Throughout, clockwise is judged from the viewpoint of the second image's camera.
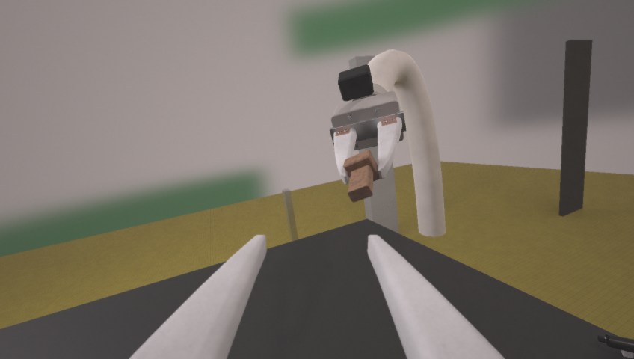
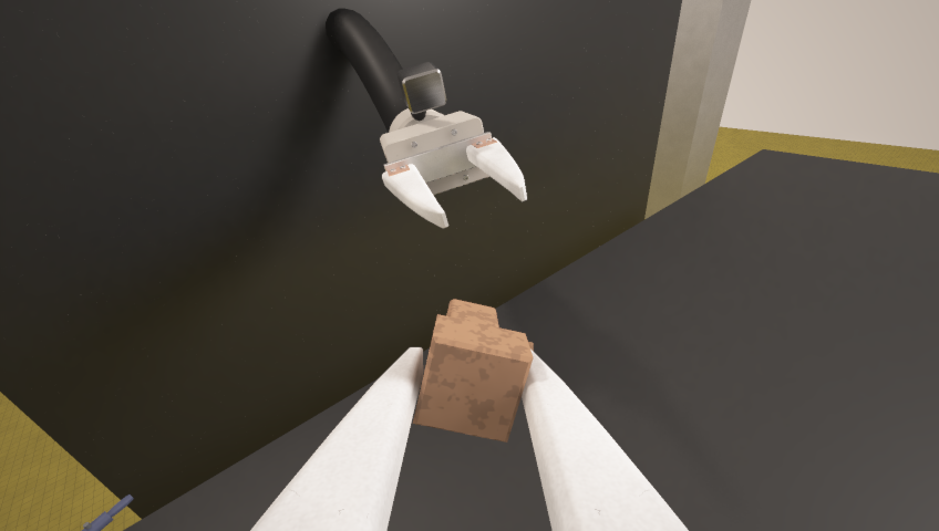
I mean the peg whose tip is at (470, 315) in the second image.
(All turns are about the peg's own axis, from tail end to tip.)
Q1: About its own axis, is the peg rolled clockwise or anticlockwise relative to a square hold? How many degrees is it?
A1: clockwise, 13°
